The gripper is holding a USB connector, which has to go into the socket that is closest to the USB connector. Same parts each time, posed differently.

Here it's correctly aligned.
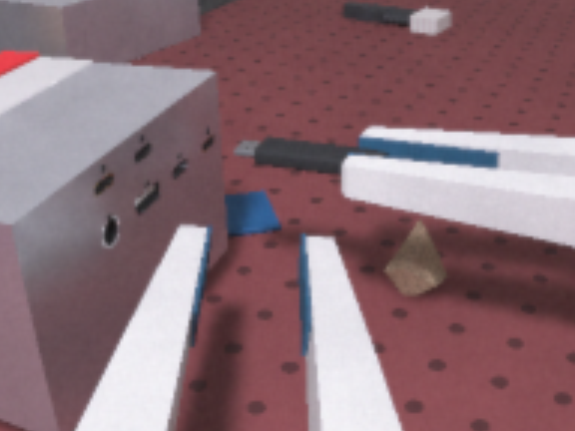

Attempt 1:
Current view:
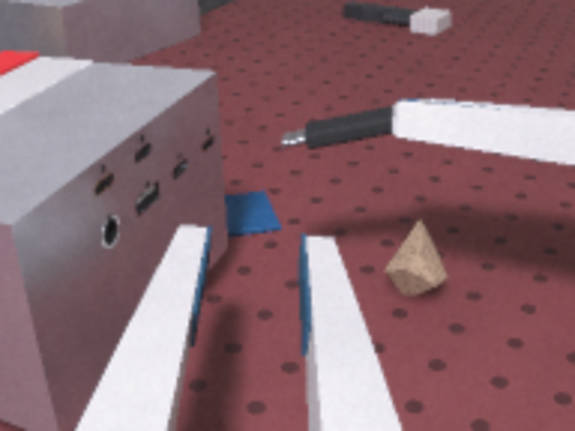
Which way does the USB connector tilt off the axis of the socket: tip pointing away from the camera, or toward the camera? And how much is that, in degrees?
toward, 11°

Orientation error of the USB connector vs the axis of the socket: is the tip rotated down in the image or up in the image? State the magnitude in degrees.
down, 18°

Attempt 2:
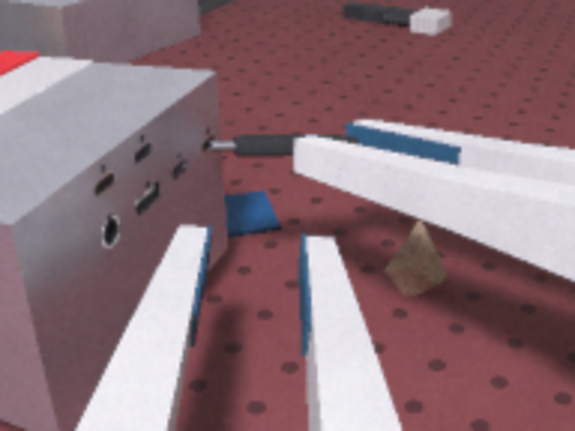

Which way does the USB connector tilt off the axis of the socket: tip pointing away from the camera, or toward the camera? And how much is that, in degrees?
toward, 28°

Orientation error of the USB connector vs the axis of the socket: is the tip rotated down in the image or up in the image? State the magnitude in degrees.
down, 8°
